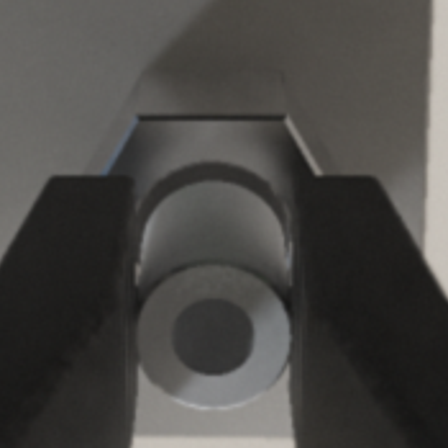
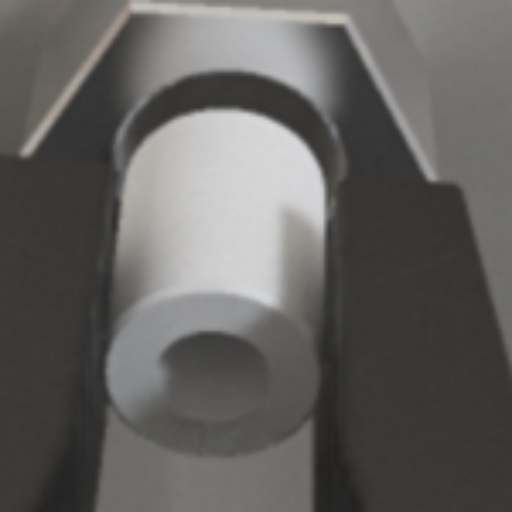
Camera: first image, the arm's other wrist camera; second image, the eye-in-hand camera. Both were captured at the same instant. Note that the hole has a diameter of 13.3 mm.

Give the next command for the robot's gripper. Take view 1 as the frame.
It's lined up and straight, so guide it straight in.
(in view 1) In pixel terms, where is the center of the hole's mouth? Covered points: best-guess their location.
(211, 240)
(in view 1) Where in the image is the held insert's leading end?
(213, 249)
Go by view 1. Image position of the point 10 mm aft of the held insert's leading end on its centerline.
(213, 298)
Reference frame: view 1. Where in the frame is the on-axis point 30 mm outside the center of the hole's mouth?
(210, 415)
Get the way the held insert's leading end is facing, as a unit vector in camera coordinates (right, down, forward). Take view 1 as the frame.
[0.02, -0.24, 0.97]
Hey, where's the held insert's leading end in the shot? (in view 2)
(224, 195)
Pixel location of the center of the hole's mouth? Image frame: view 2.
(228, 171)
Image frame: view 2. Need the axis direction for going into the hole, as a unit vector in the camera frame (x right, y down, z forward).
[0.04, -0.54, 0.84]
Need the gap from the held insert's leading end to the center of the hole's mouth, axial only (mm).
2.3
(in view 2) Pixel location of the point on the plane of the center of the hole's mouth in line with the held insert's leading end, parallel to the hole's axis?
(225, 173)
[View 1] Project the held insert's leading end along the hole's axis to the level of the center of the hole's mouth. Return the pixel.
(213, 238)
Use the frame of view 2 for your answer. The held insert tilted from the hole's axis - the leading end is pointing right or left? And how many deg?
0°
